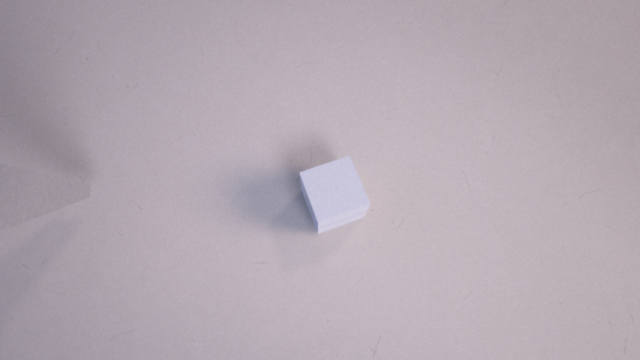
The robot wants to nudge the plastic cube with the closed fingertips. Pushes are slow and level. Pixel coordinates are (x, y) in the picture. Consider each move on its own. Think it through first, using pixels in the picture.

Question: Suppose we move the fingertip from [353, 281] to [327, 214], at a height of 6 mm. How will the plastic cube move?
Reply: Center of mass: [333, 196]
Looking along the push, its line passes 5 mm left of the center of mass.
Pushing on the left turns it clockwise.
Answer: It slides, and turns clockwise by about 25° (seen from above).

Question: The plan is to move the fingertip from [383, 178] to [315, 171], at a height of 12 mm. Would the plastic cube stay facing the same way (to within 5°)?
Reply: Center of mass: [333, 196]
Looking along the push, its line passes 13 mm right of the center of mass.
Pushing on the right turns it counterclockwise.
Answer: No

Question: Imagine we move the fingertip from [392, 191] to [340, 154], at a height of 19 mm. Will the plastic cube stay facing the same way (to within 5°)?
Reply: Center of mass: [333, 196]
Looking along the push, its line passes 18 mm right of the center of mass.
Pushing on the right turns it counterclockwise.
Answer: No
